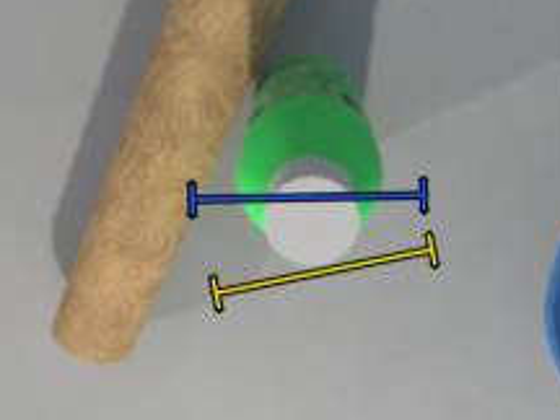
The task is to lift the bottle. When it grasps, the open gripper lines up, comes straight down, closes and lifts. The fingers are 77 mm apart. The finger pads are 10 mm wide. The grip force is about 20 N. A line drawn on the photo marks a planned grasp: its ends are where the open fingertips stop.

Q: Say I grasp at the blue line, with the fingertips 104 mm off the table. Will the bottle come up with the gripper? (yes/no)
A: yes
